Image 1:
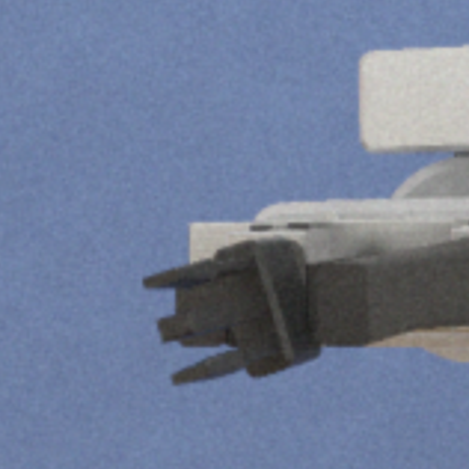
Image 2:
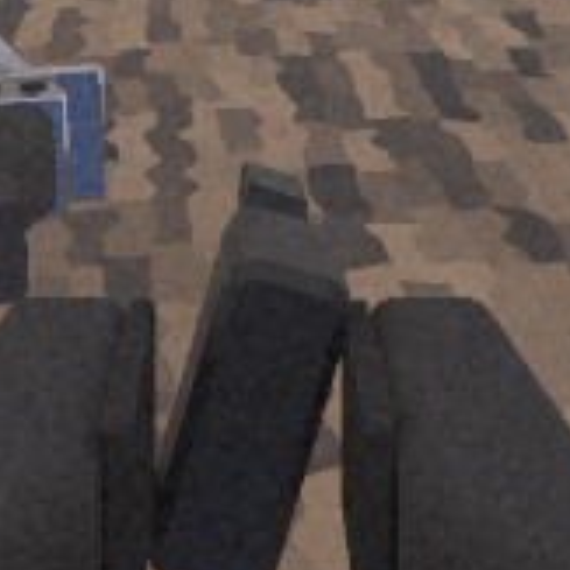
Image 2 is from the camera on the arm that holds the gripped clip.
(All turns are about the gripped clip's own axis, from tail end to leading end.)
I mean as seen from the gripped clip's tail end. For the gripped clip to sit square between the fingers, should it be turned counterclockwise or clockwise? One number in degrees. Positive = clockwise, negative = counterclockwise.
-16
